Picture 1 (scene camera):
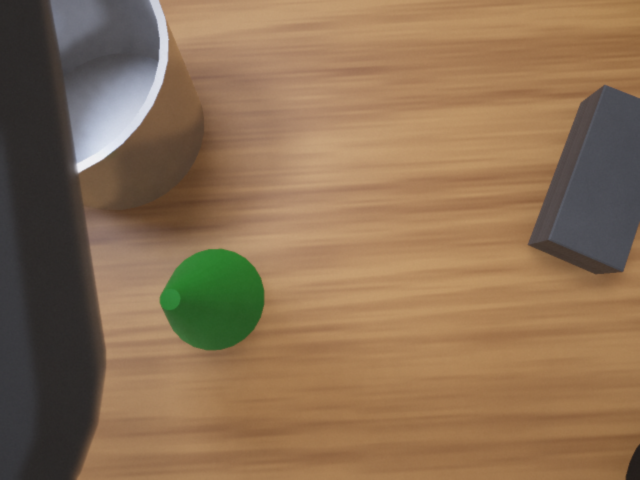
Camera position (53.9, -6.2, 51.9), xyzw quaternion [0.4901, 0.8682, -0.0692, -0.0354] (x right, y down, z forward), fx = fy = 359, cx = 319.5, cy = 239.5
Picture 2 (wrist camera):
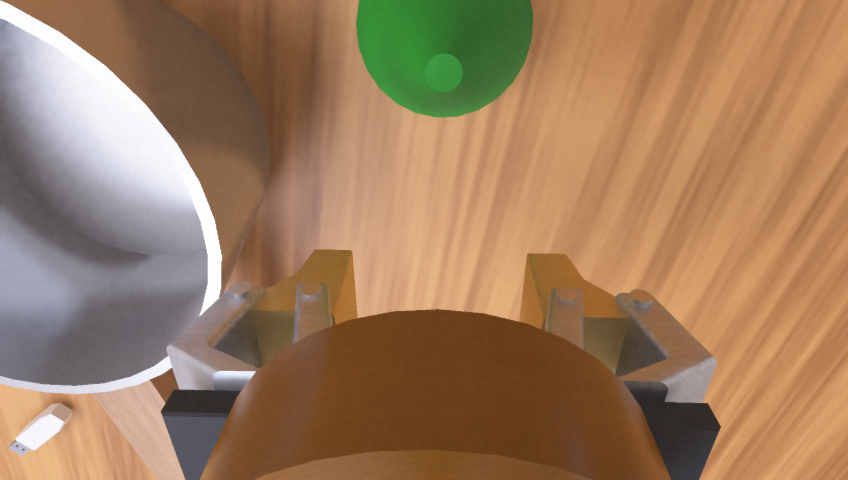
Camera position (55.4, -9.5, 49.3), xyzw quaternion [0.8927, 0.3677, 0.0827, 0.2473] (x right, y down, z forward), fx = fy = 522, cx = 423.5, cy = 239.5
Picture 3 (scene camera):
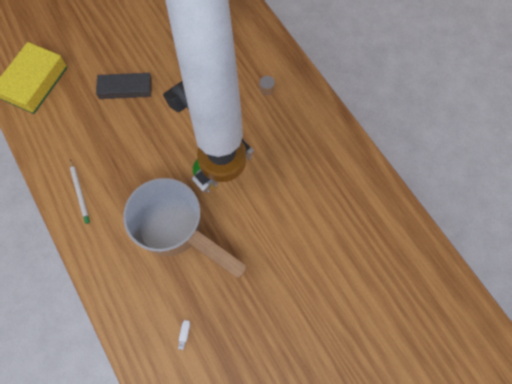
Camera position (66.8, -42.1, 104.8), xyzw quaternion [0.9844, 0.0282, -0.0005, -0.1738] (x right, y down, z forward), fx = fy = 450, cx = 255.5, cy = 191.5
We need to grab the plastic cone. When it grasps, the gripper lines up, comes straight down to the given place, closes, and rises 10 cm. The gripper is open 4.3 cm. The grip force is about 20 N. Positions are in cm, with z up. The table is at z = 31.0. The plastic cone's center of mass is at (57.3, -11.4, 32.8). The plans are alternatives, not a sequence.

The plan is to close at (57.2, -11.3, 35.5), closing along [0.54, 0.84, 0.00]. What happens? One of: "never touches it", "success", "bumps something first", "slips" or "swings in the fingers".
success

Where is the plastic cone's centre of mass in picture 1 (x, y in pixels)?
(204, 298)

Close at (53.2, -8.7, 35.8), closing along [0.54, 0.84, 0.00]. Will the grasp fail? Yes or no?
Yes

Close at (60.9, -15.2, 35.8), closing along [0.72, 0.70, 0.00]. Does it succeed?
No

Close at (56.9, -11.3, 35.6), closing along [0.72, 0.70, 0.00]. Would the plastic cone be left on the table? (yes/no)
no

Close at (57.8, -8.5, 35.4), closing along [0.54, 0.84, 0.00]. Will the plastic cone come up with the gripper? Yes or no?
No

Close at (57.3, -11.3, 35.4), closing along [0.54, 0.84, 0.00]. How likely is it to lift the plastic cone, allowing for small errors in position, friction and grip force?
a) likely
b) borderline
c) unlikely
a

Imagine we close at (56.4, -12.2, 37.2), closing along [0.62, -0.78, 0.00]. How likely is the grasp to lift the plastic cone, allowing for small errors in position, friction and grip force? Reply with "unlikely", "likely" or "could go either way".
could go either way
